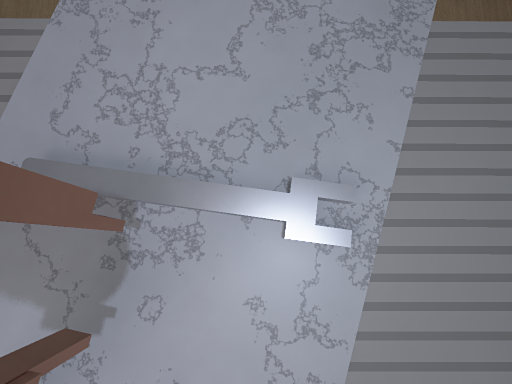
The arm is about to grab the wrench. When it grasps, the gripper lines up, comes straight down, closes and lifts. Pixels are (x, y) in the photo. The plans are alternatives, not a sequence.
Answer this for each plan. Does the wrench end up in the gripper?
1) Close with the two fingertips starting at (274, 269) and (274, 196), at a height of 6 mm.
No
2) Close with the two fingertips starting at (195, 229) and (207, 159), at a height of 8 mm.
Yes
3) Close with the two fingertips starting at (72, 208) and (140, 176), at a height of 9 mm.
No
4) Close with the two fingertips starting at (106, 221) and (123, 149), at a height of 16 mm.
No
